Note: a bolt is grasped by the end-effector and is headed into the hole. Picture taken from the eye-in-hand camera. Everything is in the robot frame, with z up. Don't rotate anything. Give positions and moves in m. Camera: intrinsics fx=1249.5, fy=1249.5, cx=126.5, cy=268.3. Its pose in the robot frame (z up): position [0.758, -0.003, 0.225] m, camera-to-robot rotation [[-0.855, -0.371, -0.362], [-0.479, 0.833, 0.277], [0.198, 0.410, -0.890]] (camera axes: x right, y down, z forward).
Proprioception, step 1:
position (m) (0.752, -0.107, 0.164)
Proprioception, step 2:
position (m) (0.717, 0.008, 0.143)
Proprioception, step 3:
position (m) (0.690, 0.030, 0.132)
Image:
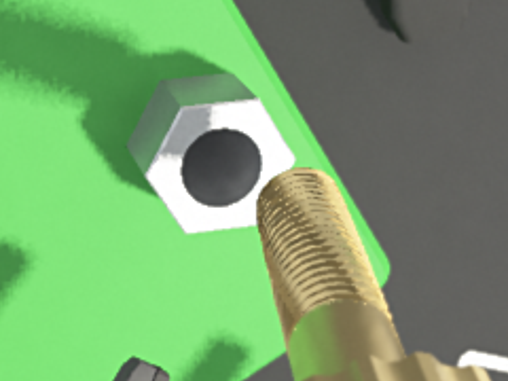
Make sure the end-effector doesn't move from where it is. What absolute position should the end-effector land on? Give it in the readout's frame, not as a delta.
(0.690, 0.030, 0.132)
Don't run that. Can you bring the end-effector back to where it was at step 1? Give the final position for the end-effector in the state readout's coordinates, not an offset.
(0.752, -0.107, 0.164)
